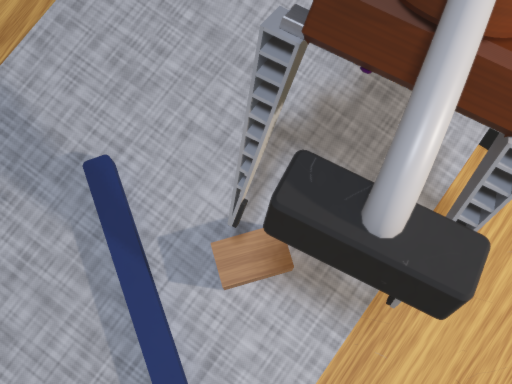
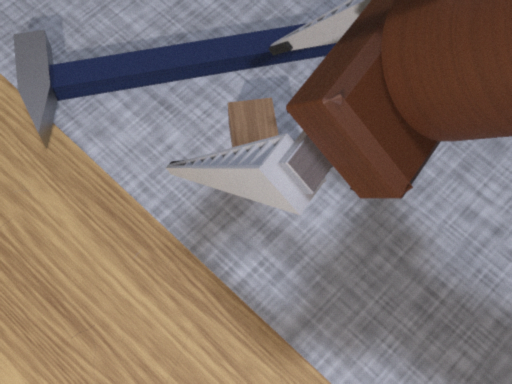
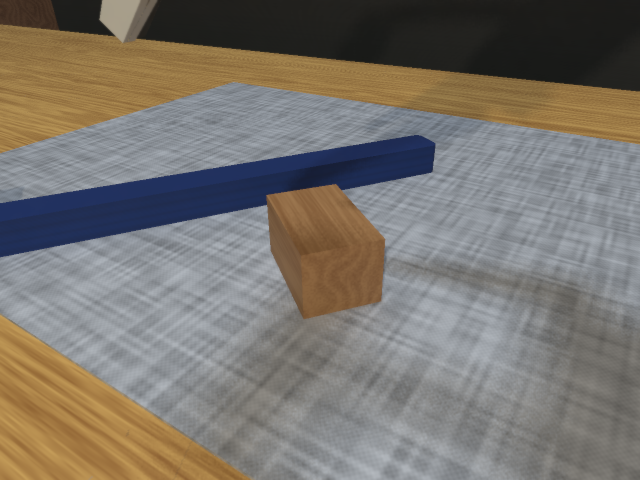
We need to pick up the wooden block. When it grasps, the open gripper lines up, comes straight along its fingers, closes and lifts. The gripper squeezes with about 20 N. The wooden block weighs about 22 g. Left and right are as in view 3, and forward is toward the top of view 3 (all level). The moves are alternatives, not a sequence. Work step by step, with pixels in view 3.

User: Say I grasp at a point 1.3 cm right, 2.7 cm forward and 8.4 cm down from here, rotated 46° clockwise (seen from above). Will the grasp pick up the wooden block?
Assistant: Open fingertips: (207, 271) and (430, 226)
Their height above the table: 1.5 cm
Way in: clear.
The fingers overlap it by 1.6 cm from their tips.
Width at the pads: 2.9 cm
Once gripped, the pads press on it head-on.
Weight: about 22 g
Center of mass: (321, 245)
The pads can hold that.
Answer: Yes.

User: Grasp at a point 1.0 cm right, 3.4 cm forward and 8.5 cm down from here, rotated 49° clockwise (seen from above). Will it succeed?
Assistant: Open fingertips: (203, 260) and (422, 222)
Their height above the table: 1.4 cm
Way in: clear.
The fingers overlap it by 1.8 cm from their tips.
Width at the pads: 2.9 cm
Once gripped, the pads press on it head-on.
Weight: about 22 g
Center of mass: (321, 245)
The pads can hold that.
Answer: Yes.

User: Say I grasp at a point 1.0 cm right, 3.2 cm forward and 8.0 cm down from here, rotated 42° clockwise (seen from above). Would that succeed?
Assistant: Open fingertips: (201, 259) and (416, 209)
Their height above the table: 1.9 cm
Way in: clear.
The fingers overlap it by 1.2 cm from their tips.
Width at the pads: 2.9 cm
Once gripped, the pads press on it about 5° from head-on.
Weight: about 22 g
Center of mass: (321, 245)
The pads can hold that.
Answer: Yes

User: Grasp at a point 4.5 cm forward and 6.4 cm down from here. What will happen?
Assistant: Open fingertips: (226, 229) and (334, 140)
Their height above the table: 3.5 cm
Way in: clear.
Between the pads: nothing. They close 1.0 cm short of it.
Answer: The fingers miss it, and close on air.
